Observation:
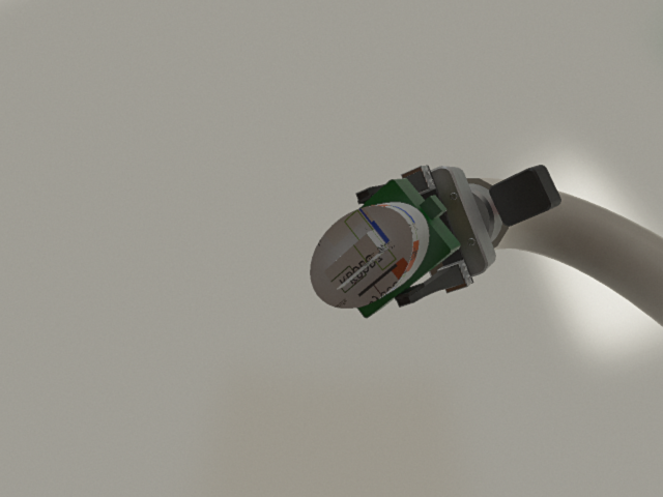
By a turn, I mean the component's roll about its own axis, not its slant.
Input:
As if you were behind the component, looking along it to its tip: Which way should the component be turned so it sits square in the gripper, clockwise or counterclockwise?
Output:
Counterclockwise

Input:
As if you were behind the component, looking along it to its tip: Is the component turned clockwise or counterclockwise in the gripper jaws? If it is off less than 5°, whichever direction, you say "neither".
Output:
Clockwise
